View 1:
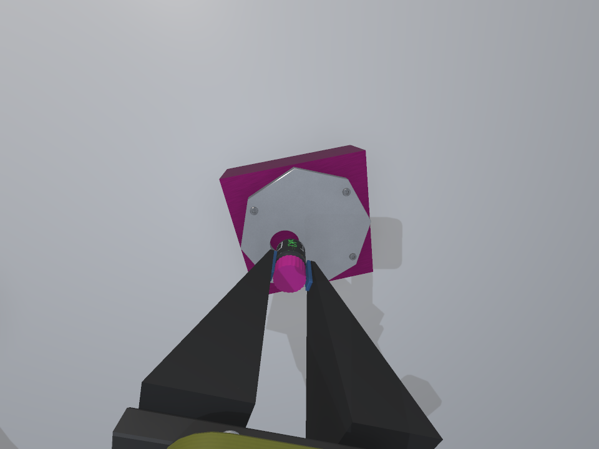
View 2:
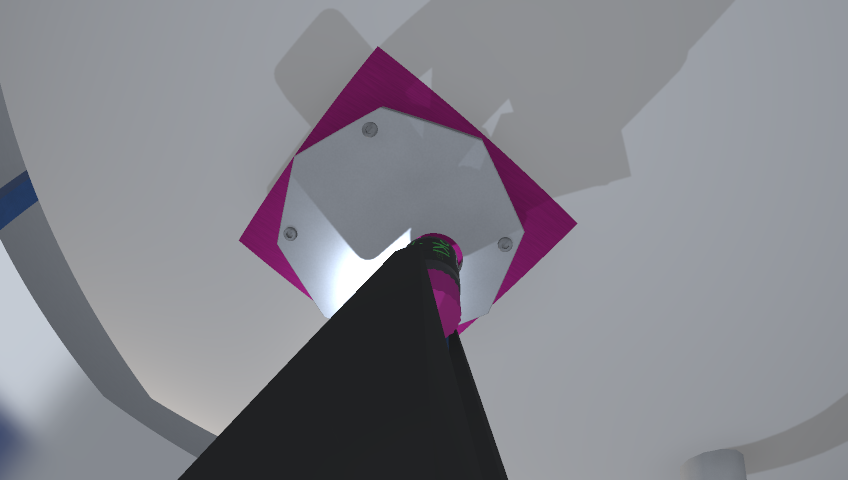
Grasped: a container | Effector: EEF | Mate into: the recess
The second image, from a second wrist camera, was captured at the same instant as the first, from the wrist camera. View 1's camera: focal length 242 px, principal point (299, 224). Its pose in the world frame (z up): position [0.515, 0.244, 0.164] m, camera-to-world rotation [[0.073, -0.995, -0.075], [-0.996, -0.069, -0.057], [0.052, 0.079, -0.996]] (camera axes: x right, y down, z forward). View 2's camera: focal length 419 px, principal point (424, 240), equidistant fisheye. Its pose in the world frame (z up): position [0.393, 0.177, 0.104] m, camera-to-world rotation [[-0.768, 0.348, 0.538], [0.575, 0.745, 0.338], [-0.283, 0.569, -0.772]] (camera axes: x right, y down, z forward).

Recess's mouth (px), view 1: (284, 243)
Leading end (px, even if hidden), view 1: (290, 250)
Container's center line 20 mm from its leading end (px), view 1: (290, 264)
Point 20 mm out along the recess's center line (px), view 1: (286, 256)
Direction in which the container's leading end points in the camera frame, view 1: [-0.01, -0.39, 0.92]
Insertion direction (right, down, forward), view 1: [-0.11, -0.39, 0.92]
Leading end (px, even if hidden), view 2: (429, 259)
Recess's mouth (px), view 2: (434, 259)
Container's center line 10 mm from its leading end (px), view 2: (429, 272)
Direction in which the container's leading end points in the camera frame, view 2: [0.02, -0.44, 0.90]
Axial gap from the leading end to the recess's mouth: 8.4 mm
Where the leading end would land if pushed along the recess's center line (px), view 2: (430, 250)
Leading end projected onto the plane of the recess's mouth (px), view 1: (289, 245)
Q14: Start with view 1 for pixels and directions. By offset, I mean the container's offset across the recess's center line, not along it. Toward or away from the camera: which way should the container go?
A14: Toward the camera
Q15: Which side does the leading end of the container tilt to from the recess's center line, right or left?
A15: Right
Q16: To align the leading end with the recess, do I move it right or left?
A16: Left
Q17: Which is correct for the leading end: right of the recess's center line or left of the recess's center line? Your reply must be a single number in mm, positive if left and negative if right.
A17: -3.8
